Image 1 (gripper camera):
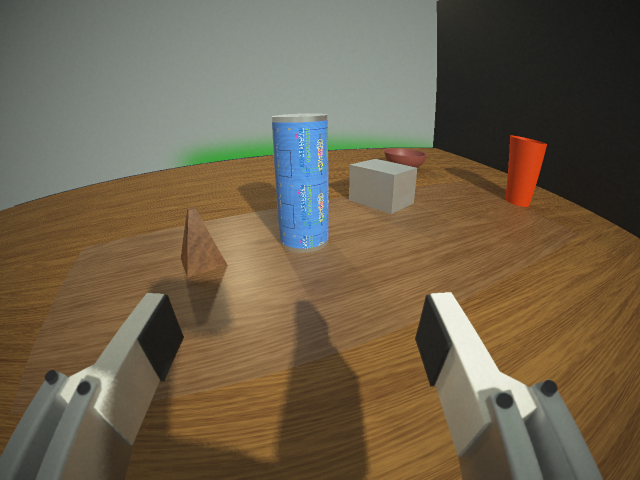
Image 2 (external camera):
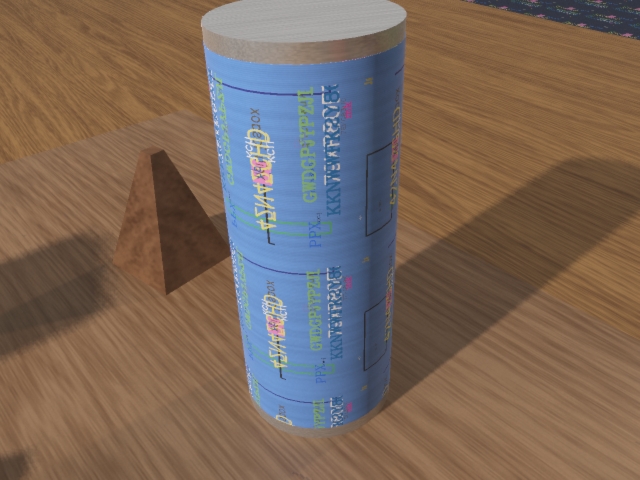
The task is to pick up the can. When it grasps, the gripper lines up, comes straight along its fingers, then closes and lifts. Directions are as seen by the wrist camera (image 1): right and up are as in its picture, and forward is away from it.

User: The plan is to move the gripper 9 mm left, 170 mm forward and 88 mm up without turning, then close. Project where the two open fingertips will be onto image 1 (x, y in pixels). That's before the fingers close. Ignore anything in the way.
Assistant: (253, 177) and (349, 175)

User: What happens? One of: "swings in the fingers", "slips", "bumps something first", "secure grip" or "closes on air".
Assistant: slips
